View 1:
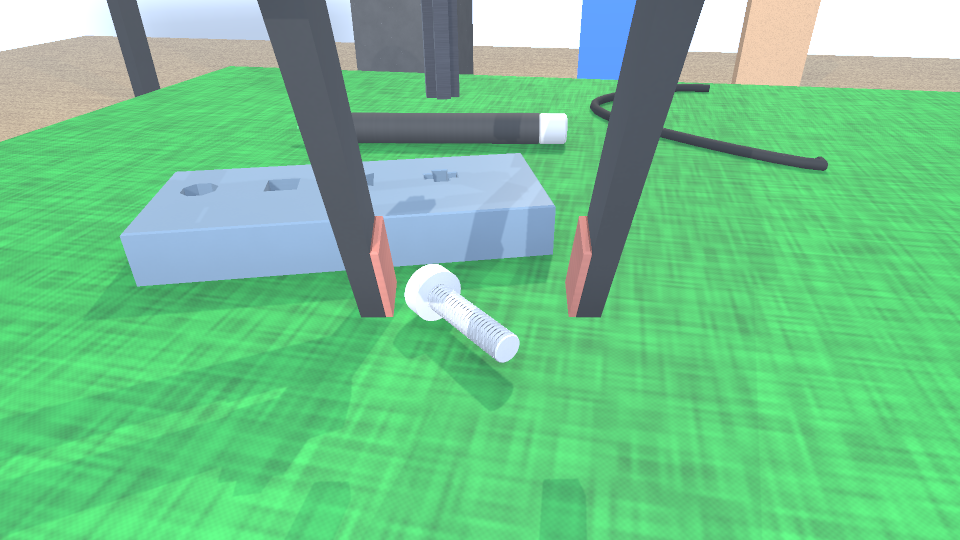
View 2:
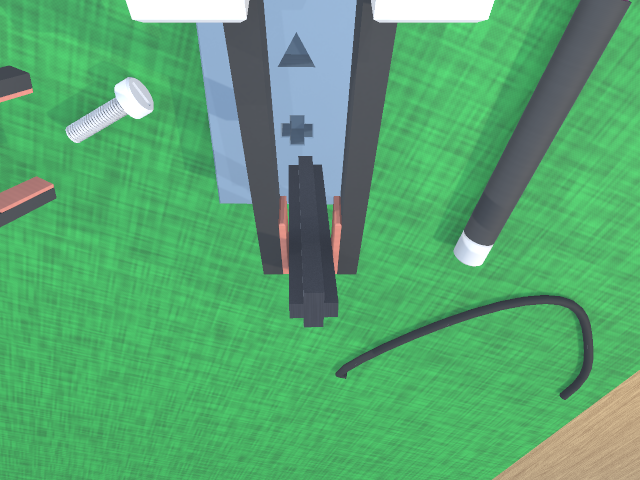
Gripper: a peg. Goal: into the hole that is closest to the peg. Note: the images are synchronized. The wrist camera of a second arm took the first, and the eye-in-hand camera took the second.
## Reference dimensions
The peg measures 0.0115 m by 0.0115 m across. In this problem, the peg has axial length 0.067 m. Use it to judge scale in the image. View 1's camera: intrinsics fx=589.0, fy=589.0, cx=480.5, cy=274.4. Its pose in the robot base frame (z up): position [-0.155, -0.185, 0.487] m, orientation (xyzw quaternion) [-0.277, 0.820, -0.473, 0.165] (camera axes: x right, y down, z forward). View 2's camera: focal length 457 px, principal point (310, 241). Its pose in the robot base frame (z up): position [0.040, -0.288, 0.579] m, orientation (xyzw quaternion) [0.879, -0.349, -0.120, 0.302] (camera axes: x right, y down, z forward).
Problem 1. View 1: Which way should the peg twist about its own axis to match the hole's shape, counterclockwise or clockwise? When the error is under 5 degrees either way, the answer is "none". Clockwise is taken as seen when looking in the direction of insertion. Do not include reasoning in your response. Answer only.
none
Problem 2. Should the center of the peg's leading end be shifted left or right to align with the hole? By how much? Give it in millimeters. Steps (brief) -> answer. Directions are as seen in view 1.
Tip at (442, 96), hole at (440, 175)
Gap along the axis ≈ 28.0 mm
Pushed straight in, it lands at (445, 171)
Its miss has a component of 5.2 px right
Scale that way ≈ 2.68 px/mm
Offset = 5.2 / 2.68 = 1.9 mm
So: left, 1.9 mm
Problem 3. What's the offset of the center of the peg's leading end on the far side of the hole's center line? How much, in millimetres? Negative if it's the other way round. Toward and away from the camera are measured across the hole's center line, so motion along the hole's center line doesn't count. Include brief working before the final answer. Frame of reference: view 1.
View 1: tip at (442, 96), hole at (440, 175)
View 2: tip at (305, 170), hole at (297, 130)
Let g be the gap along the axis, d the offset away from view 1's camera, and s the offset to the right in view 1
s ≈ 1.9 mm
In view 1 it looks 27.5 mm out along the axis: 0.94 g + 0.34 d = 27.5
In view 2 it looks 3.6 mm across the axis (right is positive): 1.0 d - 0.02 s = 3.6
Solving: g = 27.9 mm, d = 3.6 mm
So: +3.6
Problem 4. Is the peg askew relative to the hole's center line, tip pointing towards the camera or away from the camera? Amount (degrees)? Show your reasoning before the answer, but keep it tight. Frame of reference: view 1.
If it were straight, the peg would be seen about 77° from end-on
It's seen about 79° from end-on
Its tail end leans 79 - 77 = 2° away from the camera, so its tip points towards the camera
So: towards, 2 degrees
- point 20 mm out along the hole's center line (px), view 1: (438, 121)
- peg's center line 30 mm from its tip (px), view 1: (438, 2)
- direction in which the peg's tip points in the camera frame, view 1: [0.01, 0.89, 0.46]
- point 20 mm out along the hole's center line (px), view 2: (295, 154)
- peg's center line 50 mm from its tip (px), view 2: (311, 264)
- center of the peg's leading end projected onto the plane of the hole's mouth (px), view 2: (305, 136)
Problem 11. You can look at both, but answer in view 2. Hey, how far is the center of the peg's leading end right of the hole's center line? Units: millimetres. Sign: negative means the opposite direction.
+3.6
